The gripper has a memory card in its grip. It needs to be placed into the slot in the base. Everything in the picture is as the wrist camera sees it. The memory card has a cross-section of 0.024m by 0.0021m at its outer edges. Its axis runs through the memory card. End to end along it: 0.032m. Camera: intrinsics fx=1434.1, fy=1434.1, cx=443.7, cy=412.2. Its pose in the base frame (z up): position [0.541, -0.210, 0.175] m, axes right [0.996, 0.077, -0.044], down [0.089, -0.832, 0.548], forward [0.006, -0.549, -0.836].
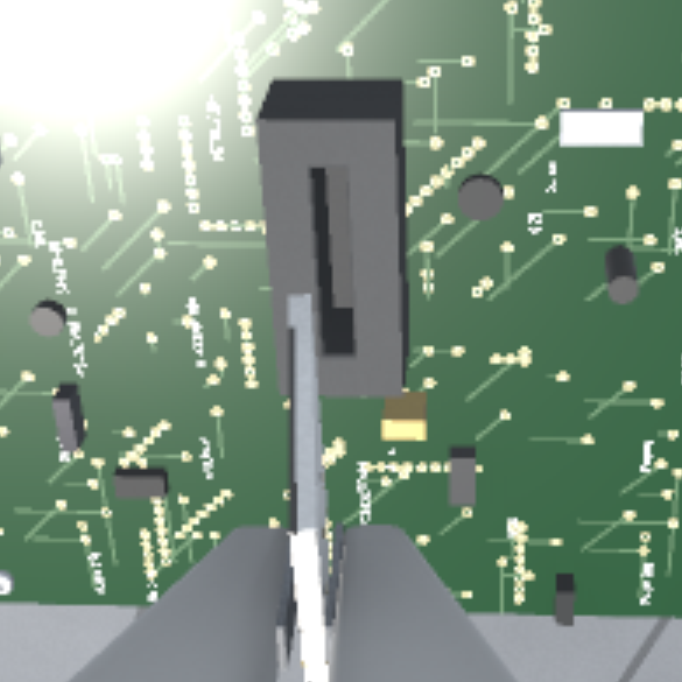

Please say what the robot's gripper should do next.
Swing the memory card's rear end 8.7 deg to the left and 4.2 deg nearer to the camera, pivoting on its leading end. Move the memory card 6.6 mm further from the camera. Then push it straight in.
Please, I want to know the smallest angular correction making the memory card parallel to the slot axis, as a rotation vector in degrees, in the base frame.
[-6, -8, 0]
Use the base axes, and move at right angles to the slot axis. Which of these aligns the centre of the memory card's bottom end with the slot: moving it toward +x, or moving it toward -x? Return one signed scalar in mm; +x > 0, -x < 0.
-1.5
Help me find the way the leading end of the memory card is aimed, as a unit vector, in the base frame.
[-0.14, 0.10, -0.99]
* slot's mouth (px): [333, 266]
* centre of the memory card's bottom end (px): [308, 394]
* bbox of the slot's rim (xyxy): [311, 168, 354, 356]
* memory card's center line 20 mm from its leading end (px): [311, 535]
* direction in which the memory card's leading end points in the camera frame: [-0.09, -0.63, 0.77]
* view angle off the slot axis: 28.2 deg
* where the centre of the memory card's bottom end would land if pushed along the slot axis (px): [347, 220]
